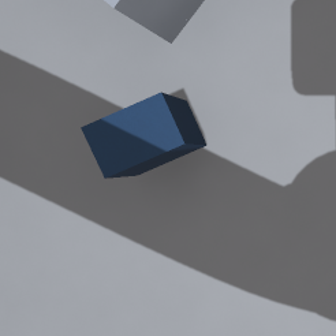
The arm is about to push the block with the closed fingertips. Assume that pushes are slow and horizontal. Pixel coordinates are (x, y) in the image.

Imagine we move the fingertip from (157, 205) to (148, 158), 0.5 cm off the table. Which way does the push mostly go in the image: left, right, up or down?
up

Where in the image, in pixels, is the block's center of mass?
(148, 137)

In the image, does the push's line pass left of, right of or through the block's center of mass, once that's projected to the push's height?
Left of it

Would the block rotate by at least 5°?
Yes
